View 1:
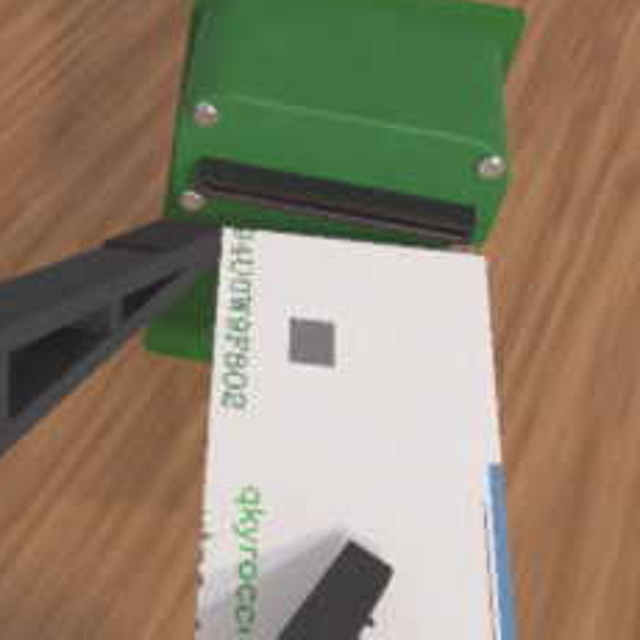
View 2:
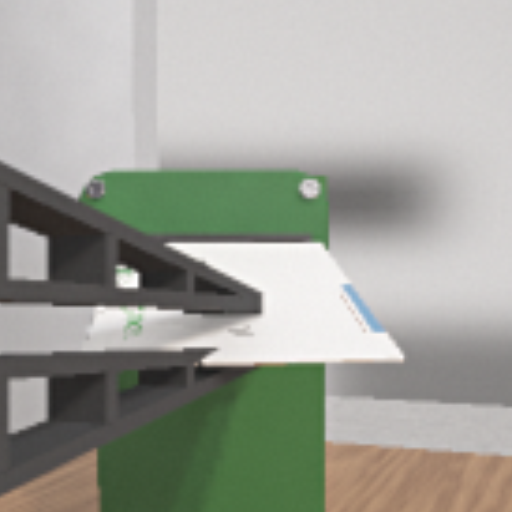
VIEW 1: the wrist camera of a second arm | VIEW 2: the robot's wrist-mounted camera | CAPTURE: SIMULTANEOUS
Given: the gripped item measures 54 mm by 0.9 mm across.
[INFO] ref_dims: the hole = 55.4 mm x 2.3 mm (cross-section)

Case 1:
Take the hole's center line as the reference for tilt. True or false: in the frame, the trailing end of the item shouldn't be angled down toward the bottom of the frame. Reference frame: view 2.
True

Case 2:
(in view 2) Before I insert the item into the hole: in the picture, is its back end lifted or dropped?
Dropped

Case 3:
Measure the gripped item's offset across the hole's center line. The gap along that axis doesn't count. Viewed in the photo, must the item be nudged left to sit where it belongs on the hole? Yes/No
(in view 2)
Yes

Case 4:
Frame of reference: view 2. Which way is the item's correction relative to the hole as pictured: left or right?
Left

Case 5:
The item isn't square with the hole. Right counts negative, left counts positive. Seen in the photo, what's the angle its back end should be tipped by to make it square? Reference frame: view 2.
5.2°

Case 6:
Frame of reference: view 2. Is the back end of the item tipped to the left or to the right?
right

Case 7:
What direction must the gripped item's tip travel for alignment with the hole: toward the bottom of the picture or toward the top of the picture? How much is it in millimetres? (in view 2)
0 mm
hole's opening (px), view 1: (333, 211)
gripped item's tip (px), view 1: (353, 242)
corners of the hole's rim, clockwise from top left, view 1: (205, 183), (465, 231), (462, 239), (204, 190)
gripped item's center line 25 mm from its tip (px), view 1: (354, 360)
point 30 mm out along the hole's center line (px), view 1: (325, 327)
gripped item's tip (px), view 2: (218, 244)
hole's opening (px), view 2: (202, 245)
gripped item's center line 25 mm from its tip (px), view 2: (223, 268)
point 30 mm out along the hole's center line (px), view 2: (194, 241)
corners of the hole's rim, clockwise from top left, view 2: (101, 241), (303, 241), (303, 249), (101, 249)
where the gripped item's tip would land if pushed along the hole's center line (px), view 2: (219, 245)
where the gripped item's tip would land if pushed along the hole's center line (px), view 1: (355, 215)

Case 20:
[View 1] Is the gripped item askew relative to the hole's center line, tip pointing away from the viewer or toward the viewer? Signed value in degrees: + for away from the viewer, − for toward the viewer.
-15.2

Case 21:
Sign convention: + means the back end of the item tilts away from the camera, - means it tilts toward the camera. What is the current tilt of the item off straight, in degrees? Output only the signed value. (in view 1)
+15.2
